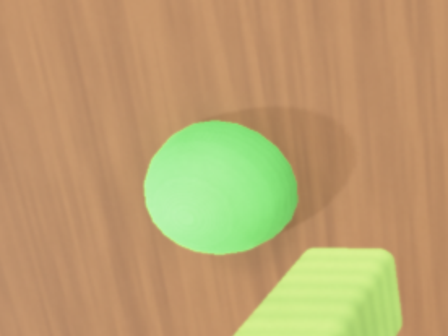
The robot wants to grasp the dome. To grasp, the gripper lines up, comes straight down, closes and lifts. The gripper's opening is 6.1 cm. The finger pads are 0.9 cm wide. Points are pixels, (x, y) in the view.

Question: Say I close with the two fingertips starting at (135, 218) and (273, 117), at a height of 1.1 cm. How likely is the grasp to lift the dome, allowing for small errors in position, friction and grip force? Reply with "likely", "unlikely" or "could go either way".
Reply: could go either way
